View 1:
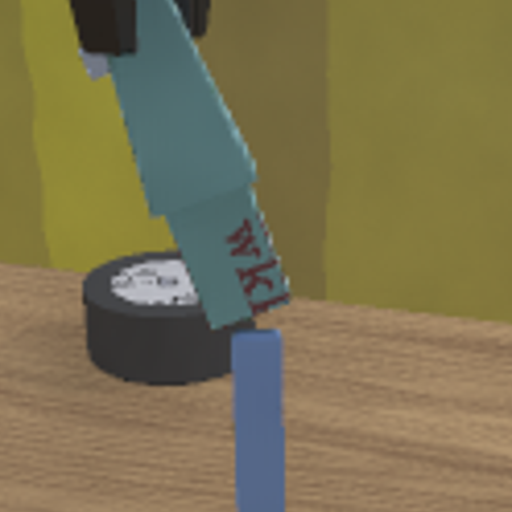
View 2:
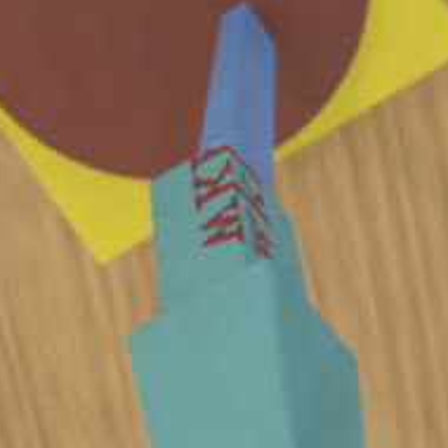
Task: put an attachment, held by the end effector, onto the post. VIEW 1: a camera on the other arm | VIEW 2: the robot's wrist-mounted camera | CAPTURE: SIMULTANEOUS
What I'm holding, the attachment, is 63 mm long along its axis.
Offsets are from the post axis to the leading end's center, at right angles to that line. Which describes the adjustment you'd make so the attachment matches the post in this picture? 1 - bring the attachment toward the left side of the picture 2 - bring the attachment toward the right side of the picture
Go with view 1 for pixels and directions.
2
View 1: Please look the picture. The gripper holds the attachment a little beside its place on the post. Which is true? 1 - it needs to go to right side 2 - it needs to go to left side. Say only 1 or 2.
1
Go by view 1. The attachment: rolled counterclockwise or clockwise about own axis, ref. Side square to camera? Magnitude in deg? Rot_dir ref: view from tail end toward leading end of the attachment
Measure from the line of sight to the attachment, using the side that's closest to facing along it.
clockwise, 4.3°
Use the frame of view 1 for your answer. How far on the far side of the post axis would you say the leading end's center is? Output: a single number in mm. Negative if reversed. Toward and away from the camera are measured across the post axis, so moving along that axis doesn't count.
2.4
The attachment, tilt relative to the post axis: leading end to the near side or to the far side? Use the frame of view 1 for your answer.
near side
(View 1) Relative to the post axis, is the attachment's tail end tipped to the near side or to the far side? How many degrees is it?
far side, 1.5°
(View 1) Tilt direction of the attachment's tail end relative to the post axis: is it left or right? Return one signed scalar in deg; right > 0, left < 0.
-19.2
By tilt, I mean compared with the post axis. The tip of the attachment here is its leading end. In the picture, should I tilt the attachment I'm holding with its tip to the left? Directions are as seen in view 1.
Yes
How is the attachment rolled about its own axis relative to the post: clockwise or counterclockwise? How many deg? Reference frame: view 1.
clockwise, 0.7°
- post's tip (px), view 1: (256,330)
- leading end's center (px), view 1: (250,309)
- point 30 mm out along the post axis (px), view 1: (253,163)
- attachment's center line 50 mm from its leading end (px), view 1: (144,35)
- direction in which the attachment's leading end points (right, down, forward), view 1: [0.33, 0.85, 0.42]
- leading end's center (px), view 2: (221,201)
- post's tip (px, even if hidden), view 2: (235,174)
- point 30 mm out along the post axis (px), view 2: (224,296)
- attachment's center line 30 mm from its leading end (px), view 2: (253,407)
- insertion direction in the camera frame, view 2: [0.00, -0.24, 0.97]
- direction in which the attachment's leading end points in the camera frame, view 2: [-0.14, -0.51, 0.85]
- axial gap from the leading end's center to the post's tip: 3.3 mm
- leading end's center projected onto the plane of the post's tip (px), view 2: (222,190)
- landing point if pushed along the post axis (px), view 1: (251,326)
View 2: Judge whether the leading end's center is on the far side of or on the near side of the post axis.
far side
